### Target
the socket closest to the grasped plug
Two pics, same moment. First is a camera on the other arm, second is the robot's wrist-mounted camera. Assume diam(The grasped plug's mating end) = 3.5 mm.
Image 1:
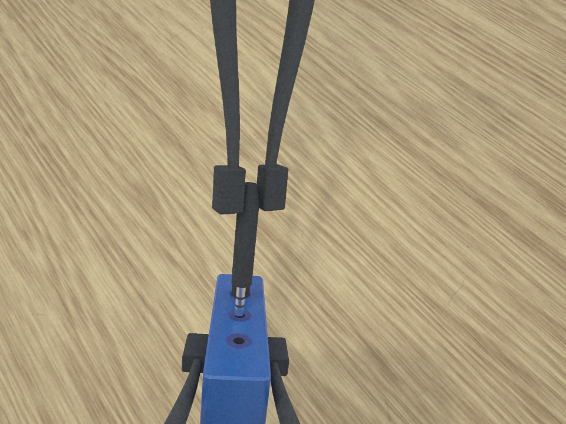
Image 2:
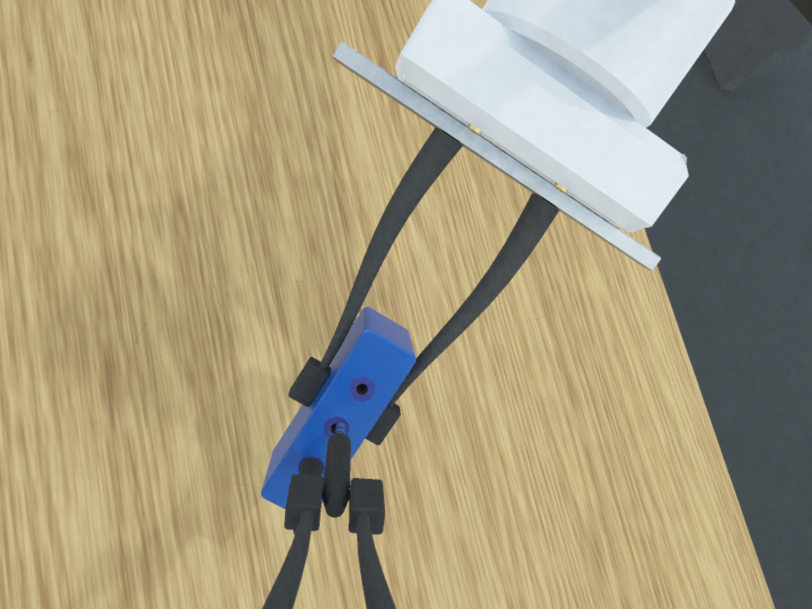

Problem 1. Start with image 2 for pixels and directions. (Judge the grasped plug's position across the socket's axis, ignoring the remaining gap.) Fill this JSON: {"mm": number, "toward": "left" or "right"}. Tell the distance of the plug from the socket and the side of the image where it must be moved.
{"mm": 1.4, "toward": "left"}

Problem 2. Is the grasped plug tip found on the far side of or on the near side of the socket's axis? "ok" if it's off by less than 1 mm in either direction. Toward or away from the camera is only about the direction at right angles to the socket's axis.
near side

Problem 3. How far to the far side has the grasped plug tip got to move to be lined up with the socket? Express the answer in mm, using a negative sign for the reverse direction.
1.7

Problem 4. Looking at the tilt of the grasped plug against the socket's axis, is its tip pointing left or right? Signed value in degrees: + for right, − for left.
0
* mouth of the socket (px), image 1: (239, 315)
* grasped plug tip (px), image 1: (238, 315)
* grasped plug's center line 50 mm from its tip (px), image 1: (249, 193)
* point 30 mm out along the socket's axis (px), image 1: (245, 245)
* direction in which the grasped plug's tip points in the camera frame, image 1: [-0.10, 0.95, 0.29]
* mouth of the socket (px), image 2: (336, 428)
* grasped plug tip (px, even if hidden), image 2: (340, 426)
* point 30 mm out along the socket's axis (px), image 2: (333, 470)
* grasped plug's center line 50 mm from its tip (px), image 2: (335, 502)
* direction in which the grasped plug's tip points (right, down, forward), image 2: [-0.07, -0.24, 0.97]
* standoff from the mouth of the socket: 1.3 mm
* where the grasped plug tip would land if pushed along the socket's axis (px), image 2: (340, 424)
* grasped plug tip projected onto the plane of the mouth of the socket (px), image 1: (238, 318)
